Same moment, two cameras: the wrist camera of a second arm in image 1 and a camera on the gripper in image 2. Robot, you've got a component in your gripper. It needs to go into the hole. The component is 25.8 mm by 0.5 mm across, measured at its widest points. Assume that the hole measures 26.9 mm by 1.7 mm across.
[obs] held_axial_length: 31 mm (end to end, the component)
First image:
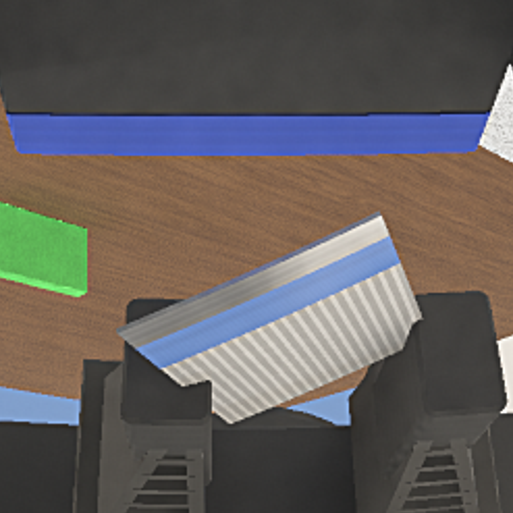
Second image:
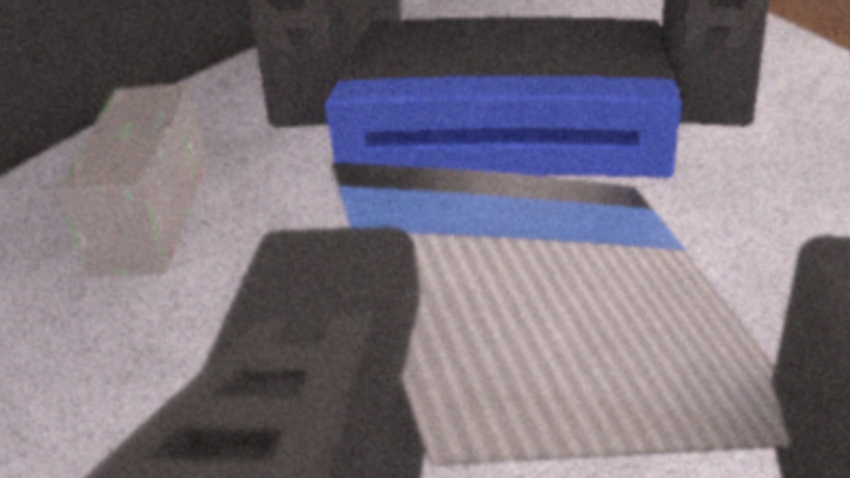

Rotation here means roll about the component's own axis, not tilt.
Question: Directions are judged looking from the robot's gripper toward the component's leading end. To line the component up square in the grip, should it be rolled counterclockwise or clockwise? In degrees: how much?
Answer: Counterclockwise, 16.6°
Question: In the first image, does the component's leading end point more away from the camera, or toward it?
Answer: Toward
